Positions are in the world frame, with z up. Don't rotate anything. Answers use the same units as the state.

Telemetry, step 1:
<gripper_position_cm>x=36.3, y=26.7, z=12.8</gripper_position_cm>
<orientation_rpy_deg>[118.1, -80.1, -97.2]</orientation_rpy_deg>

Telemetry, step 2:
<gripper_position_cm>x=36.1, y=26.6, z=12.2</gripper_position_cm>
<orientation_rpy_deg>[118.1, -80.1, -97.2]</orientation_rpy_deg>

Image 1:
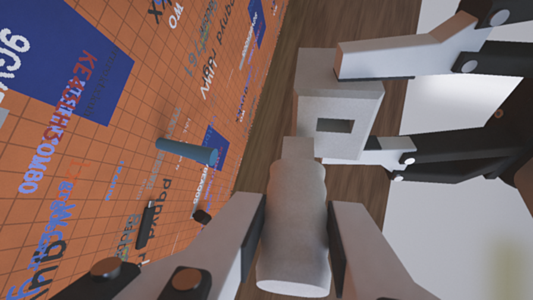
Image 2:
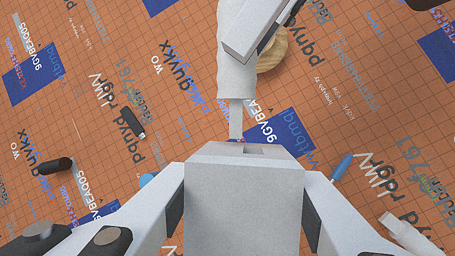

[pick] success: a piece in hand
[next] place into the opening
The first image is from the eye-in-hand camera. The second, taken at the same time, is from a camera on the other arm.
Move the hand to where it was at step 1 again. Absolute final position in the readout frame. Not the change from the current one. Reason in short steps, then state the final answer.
Now at x=36.1, y=26.6, z=12.2
Move by x=0.2, y=0.1, z=0.6
x: 36.1 + 0.2 = 36.3
y: 26.6 + 0.1 = 26.7
z: 12.2 + 0.6 = 12.8
So: x=36.3, y=26.7, z=12.8

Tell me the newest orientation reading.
[118.1, -80.1, -97.2]
